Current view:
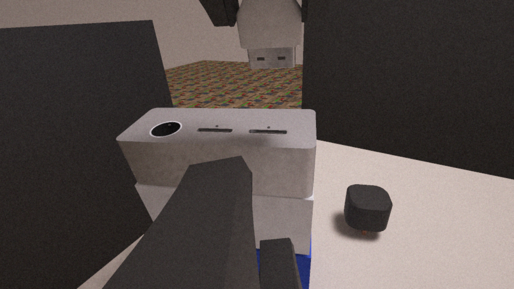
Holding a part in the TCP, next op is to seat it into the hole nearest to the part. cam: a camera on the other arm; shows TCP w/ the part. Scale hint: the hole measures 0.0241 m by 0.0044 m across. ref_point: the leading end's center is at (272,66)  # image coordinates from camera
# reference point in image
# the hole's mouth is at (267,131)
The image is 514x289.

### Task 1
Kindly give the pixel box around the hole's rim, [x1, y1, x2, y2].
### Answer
[248, 129, 287, 134]
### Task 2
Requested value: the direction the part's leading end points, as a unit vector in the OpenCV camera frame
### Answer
[0.12, 0.71, 0.70]
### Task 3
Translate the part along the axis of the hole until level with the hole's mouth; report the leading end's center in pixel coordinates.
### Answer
(275,132)
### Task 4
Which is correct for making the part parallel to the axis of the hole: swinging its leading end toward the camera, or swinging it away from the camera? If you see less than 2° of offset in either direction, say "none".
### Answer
Toward
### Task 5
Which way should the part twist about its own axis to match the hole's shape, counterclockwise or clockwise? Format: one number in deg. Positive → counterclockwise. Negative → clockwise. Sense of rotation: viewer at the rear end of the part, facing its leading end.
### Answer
0.0
